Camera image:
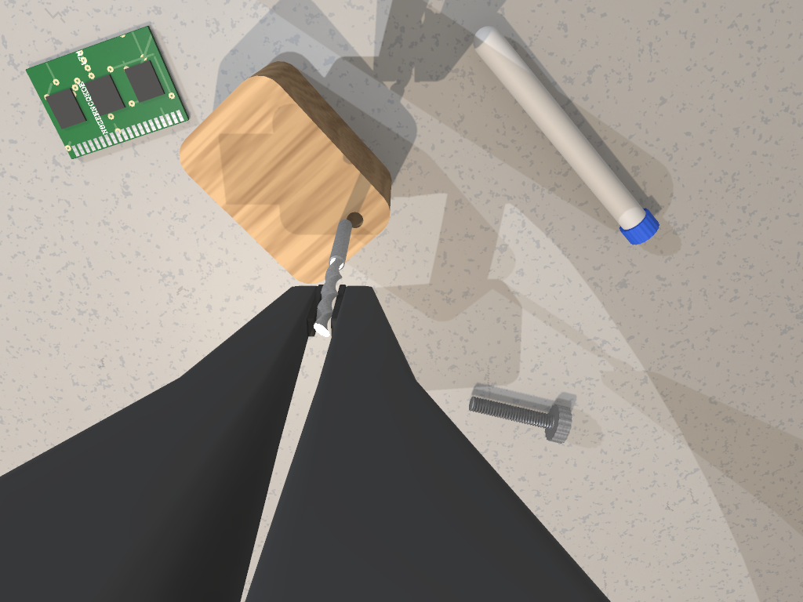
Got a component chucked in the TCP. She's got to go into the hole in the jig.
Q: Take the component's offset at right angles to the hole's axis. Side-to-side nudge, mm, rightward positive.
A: 2.5 mm
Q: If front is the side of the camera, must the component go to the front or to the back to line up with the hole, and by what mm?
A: To the front, 1.9 mm.
